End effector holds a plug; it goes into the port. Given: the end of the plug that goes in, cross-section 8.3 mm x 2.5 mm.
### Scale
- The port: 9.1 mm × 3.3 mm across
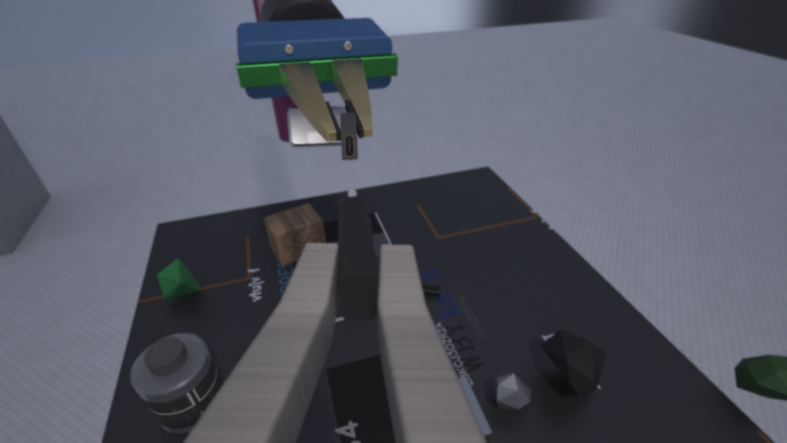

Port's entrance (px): x=349, y=146
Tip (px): x=352, y=202
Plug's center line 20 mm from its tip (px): x=355, y=241
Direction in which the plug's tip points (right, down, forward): [-0.12, -0.51, 0.85]
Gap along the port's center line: 60.6 mm
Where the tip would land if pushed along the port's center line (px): x=348, y=124
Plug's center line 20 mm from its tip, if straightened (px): x=354, y=245
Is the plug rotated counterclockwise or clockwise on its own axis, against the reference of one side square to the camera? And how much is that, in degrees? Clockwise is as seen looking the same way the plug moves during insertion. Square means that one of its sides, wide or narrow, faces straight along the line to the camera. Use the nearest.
2° clockwise
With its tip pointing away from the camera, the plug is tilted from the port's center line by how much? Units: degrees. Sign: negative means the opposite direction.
3
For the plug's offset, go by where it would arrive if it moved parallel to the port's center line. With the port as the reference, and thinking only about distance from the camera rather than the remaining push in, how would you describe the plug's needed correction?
Further from the camera
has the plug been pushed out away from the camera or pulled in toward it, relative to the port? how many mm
pulled in toward the camera, 9.3 mm
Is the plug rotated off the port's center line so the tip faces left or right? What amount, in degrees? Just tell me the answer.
1° left
